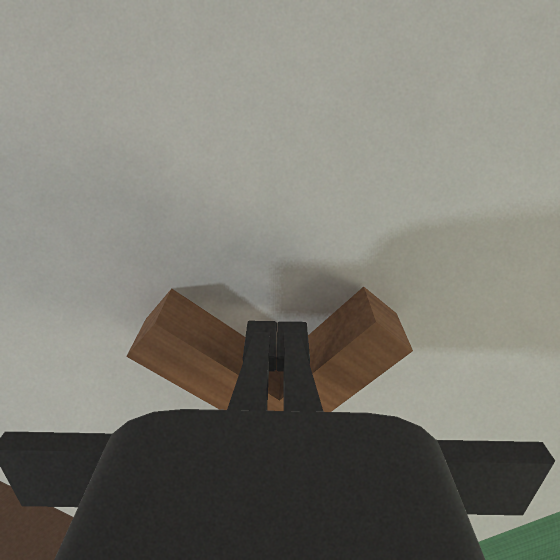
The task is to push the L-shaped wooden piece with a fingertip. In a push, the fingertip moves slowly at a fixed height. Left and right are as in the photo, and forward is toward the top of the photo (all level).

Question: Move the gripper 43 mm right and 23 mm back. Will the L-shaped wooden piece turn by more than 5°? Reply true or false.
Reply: true

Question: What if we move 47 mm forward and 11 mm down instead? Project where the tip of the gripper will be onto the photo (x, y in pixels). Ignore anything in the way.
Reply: (275, 200)

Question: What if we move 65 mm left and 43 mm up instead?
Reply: (55, 415)

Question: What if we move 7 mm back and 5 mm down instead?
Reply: (277, 335)
